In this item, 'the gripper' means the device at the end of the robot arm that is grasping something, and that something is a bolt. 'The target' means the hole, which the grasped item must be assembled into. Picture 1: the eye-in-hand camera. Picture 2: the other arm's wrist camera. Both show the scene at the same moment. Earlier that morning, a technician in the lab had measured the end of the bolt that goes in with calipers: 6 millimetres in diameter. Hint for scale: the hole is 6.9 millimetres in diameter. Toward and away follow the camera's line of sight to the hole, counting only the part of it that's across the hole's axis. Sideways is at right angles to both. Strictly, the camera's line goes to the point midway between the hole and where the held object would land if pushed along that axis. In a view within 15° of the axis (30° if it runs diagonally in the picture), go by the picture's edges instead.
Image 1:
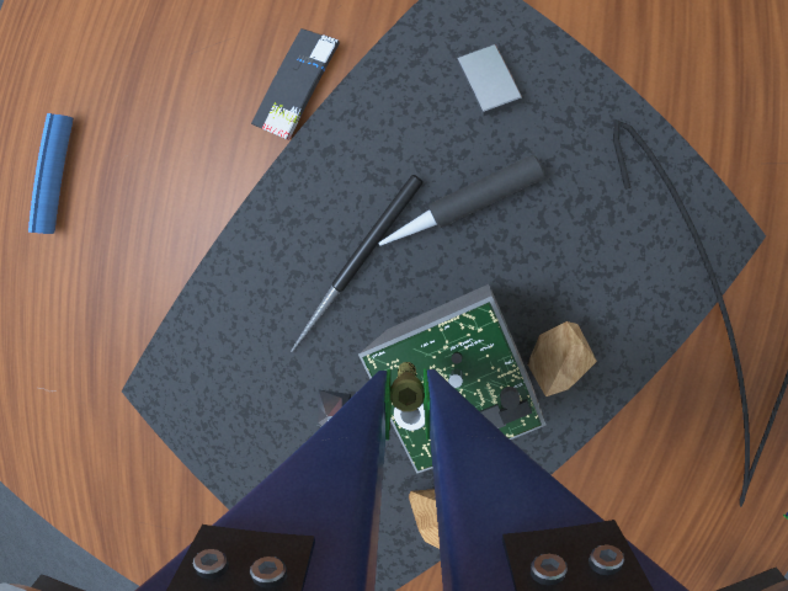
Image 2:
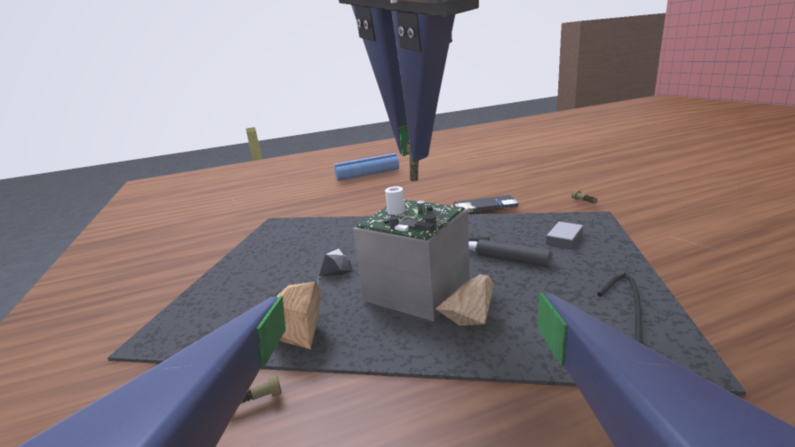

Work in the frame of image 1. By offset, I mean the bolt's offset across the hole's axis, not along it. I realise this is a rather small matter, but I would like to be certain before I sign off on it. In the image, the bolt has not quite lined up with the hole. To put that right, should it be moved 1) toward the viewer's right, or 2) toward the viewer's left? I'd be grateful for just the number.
1
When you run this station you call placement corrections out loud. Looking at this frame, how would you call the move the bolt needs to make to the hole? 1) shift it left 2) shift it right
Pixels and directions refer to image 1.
2
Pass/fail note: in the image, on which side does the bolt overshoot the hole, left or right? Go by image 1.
Left
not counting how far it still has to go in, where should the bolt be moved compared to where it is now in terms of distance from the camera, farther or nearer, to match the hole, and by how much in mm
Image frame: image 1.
farther, 14 mm
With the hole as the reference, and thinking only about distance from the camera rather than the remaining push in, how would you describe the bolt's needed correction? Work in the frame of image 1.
Further from the camera
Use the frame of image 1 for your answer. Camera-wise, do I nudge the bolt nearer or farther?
farther
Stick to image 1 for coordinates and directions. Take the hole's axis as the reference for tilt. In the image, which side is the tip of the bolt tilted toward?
Left
